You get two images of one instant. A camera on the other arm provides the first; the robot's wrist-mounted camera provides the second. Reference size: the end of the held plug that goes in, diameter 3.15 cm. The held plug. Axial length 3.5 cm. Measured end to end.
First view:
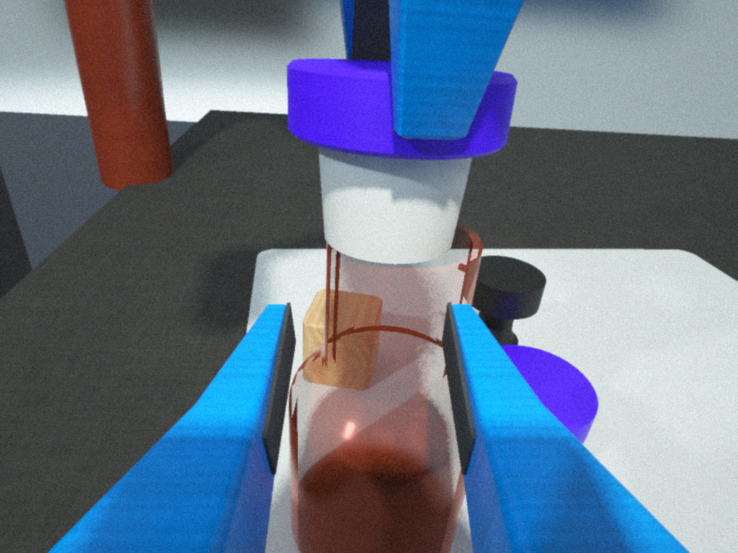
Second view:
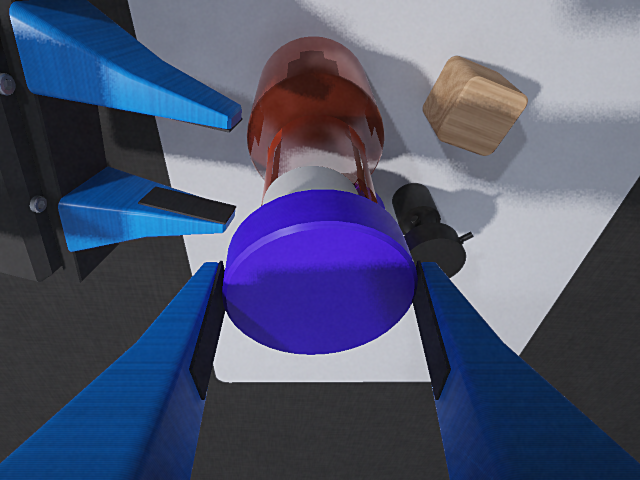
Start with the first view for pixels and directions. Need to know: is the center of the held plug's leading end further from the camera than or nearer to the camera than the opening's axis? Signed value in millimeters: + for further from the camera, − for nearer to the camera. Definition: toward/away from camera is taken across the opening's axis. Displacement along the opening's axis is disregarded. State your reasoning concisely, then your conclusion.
The first view: leading end at (388, 236), opening at (404, 235)
The second view: leading end at (311, 208), opening at (319, 219)
Let g be the gap along the axis, d the offset away from the first view's camera, and s the offset to the right in the first view
s ≈ -3.8 mm
In the first view it looks -0.7 mm out along the axis: 0.91 g + 0.41 d + 0.01 s = -0.7
In the second view it looks -2.3 mm across the axis (right is positive): 0.95 d - 0.31 s = -2.3
Solving: g = 0.9 mm, d = -3.7 mm
Answer: -3.7

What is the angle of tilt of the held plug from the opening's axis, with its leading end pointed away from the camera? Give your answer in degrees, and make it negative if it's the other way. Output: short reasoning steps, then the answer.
Leading end at (388, 236)
20 mm back along its center line: (395, 147)
If it were straight, that would be at (396, 148)
The difference has a component of 1.2 px further from the camera
At about 1.23 px/mm, that's 1.2 / 1.23 = 1.0 mm
Its tail end leans asin(1.0 / 20) = 3° that way, so its leading end points nearer to the camera
Answer: -3

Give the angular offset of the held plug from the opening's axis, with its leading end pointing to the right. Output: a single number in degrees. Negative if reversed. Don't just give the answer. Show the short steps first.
Leading end at (388, 236)
20 mm back along its center line: (395, 147)
If it were straight, that would be at (396, 148)
The difference has a component of 1.5 px to the left
At about 4.83 px/mm, that's 1.5 / 4.83 = 0.3 mm
Its tail end leans asin(0.3 / 20) = 1° that way, so its leading end points to the right
Answer: 1

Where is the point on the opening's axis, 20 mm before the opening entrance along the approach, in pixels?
(414, 150)

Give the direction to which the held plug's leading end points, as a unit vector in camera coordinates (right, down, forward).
[-0.06, 0.89, 0.45]

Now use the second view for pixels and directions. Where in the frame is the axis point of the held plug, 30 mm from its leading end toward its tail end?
(319, 283)

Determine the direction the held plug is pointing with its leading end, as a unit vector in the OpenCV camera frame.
[-0.08, -0.65, 0.76]

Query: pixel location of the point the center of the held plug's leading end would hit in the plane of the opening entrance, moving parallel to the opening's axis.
(311, 207)

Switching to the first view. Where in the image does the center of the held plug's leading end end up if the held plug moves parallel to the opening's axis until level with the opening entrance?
(387, 240)

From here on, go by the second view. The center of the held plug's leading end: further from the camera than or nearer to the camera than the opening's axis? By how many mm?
nearer, 4.7 mm

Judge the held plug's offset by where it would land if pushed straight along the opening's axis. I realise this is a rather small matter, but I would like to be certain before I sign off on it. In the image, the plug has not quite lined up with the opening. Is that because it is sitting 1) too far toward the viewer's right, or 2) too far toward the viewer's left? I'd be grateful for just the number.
2

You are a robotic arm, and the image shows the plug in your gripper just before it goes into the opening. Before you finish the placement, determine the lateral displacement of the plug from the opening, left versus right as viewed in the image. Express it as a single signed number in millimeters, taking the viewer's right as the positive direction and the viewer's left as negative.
-2.4 mm
